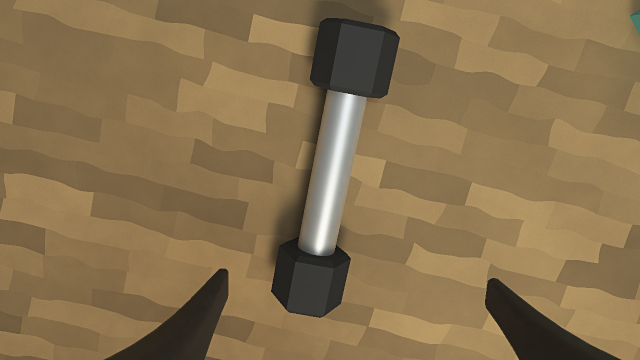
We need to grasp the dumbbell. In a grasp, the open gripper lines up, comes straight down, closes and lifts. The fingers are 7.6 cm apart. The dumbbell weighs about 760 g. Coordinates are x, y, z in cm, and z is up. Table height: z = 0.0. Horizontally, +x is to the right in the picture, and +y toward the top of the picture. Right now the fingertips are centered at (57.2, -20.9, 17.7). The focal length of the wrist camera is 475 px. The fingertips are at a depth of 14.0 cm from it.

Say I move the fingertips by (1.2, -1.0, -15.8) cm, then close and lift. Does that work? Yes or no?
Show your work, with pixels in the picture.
Open fingertips: (297, 183) and (419, 188)
Their height above the table: 1.8 cm
Way in: clear.
The fingers overlap it by 1.4 cm from their tips.
Width at the pads: 2.3 cm
Once gripped, the pads press on it head-on.
Weight: about 760 g
Center of mass: (331, 173), 0.8 cm horizontally from the middle of where it's gripped
The pads can hold that.
Answer: Yes

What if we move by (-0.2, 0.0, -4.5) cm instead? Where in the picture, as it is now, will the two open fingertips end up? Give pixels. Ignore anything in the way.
(246, 230) and (442, 237)

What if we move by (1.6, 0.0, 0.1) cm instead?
(282, 284) and (541, 293)

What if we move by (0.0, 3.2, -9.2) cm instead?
(263, 130) and (425, 136)

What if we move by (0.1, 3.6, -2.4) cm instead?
(240, 146) and (472, 155)

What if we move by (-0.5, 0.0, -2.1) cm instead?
(224, 254) and (449, 262)

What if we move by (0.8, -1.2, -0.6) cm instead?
(261, 309) and (502, 317)

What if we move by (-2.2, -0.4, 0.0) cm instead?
(155, 294) and (410, 303)

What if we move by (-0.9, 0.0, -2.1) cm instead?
(213, 255) and (439, 263)
